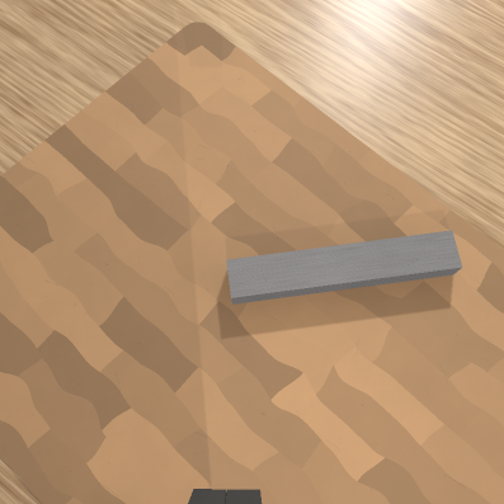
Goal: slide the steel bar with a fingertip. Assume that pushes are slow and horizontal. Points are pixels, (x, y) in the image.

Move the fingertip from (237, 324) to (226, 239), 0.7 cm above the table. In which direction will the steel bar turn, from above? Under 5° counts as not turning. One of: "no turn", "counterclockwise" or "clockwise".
clockwise
